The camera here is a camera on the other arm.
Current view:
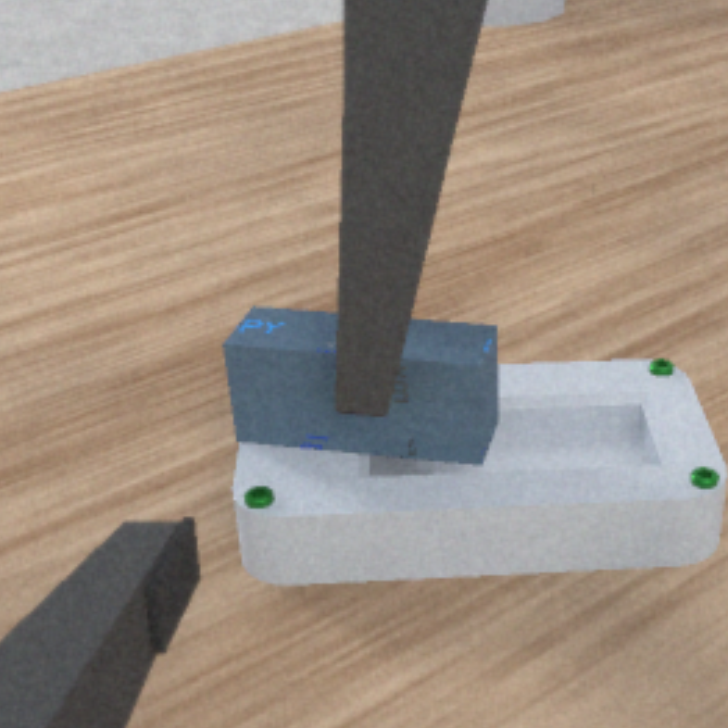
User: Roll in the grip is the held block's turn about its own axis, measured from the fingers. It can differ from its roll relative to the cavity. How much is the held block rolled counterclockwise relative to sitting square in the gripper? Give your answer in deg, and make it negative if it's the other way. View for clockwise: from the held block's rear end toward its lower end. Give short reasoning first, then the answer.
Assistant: Across its lower end, its midline runs from (251, 421) to (490, 443)
Square in the fingers, that would run from (243, 438) to (492, 425)
So it's rolled about 16° clockwise
So: -16
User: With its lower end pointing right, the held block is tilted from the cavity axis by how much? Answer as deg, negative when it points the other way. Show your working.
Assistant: Lower end at (369, 432)
10 mm back along its center line: (365, 389)
If it were straight, that would be at (366, 390)
The difference has a component of 0.8 px left
At about 4.99 px/mm, that's 0.8 / 4.99 = 0.2 mm
Its rear end leans asin(0.2 / 10) = 1° that way, so its lower end points right
So: 1
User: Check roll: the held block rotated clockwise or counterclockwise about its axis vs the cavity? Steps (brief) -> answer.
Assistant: Across its lower end, its midline runs from (251, 421) to (490, 443)
Matched to the cavity, that would run from (243, 438) to (492, 425)
So it's rolled about 16° clockwise
So: Clockwise
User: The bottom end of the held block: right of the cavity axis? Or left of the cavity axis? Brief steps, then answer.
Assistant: Lower end at (369, 432), cavity at (511, 432)
Gap along the axis ≈ 0.6 mm
Pushed straight in, it lands at (369, 434)
Its miss has a component of 142.6 px left
Scale that way ≈ 4.85 px/mm
Offset = 142.6 / 4.85 = 29.4 mm
So: Left
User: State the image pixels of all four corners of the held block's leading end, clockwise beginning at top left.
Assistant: (264, 400), (498, 422), (482, 466), (236, 442)
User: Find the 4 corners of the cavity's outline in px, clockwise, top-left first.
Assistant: (369, 406), (641, 396), (663, 459), (369, 471)
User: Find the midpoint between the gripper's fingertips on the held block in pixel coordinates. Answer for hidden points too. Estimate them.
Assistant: (360, 370)
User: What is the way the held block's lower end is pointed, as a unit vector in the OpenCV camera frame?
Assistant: [0.01, 0.84, 0.54]
